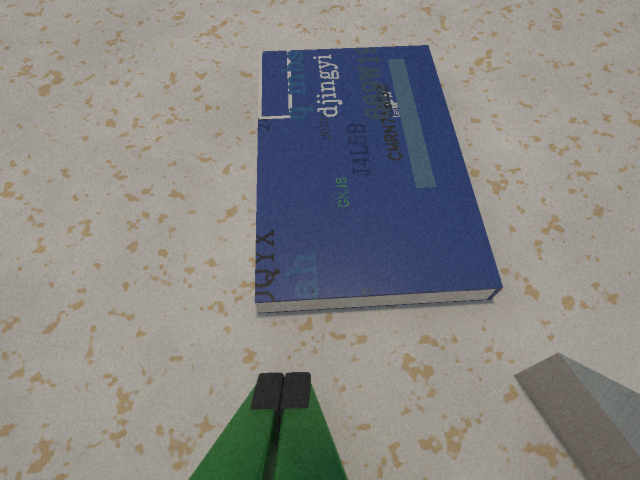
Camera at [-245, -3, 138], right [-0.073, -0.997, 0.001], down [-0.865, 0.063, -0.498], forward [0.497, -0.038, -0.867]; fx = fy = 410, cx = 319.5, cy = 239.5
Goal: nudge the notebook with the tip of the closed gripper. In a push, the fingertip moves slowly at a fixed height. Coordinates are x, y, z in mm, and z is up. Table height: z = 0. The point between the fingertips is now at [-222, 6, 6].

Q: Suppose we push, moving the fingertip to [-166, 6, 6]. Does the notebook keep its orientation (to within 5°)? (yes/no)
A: no

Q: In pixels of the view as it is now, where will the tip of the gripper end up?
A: [279, 233]
